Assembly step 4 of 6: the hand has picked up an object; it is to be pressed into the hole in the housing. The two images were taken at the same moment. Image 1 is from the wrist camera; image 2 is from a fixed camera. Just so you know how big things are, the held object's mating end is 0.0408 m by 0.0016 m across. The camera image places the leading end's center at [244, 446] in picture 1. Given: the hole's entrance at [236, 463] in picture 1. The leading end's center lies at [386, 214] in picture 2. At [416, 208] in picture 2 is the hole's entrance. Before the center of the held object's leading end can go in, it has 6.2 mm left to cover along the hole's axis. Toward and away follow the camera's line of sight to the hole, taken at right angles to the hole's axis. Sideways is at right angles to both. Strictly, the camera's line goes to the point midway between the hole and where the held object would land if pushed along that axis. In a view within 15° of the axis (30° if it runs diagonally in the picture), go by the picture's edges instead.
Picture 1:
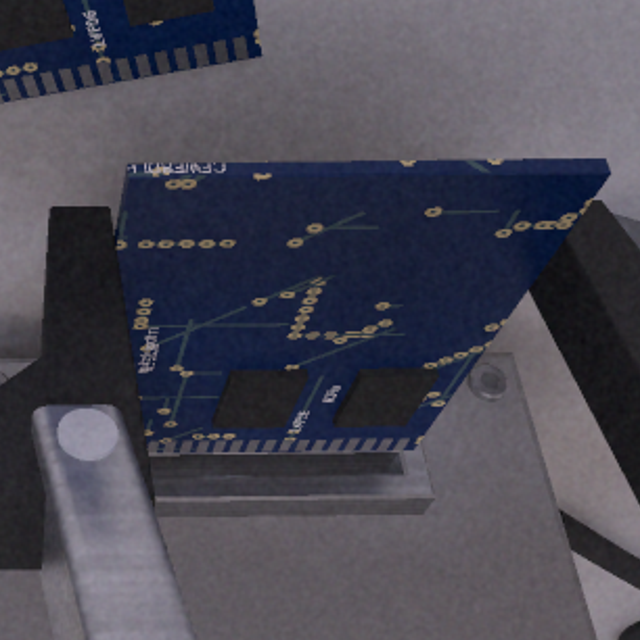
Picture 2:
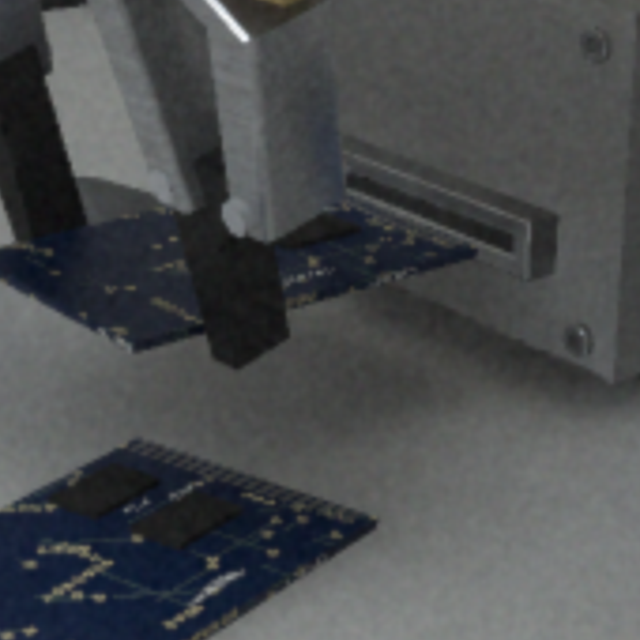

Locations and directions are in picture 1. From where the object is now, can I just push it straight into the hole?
Yes. It's lined up and straight, so guide it straight in.
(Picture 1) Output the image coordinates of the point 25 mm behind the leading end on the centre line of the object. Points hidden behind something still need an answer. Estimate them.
[285, 355]
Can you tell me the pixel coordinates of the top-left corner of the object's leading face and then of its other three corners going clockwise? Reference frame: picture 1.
[79, 442], [408, 438], [411, 451], [80, 455]
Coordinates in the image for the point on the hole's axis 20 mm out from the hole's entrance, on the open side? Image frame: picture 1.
[265, 397]
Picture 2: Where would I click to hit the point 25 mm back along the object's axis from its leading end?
[255, 247]
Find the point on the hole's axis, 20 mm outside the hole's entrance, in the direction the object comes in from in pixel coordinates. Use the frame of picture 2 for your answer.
[315, 234]
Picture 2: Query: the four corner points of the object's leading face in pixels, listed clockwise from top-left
[302, 175], [477, 246], [477, 256], [302, 185]
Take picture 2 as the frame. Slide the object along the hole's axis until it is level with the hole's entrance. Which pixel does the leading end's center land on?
[416, 206]
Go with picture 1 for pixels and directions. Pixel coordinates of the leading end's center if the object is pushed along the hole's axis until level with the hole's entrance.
[236, 465]
